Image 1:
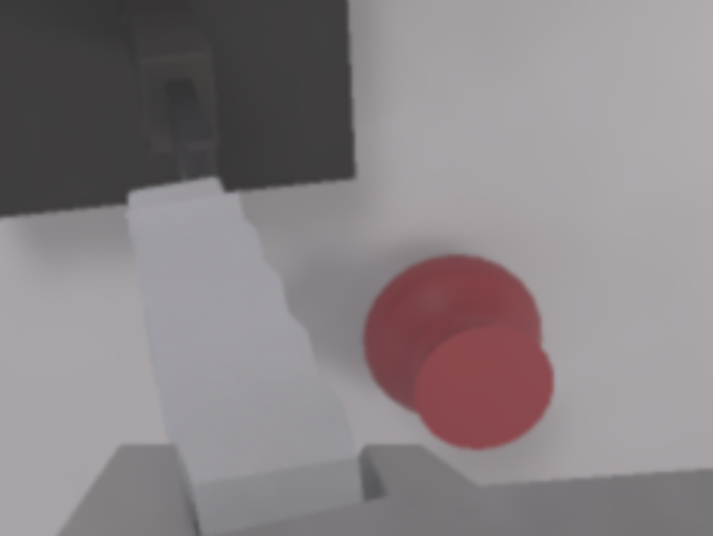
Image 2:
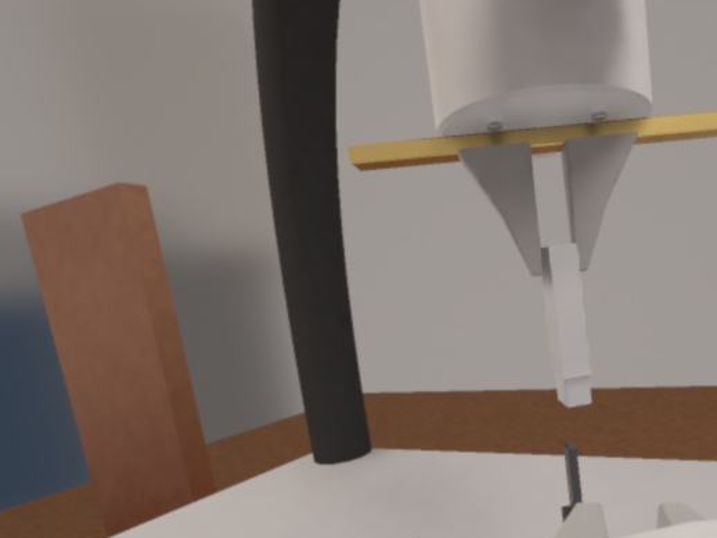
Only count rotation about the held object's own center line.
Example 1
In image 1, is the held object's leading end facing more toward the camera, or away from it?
away

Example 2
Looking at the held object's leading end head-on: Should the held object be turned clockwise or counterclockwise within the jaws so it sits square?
counterclockwise
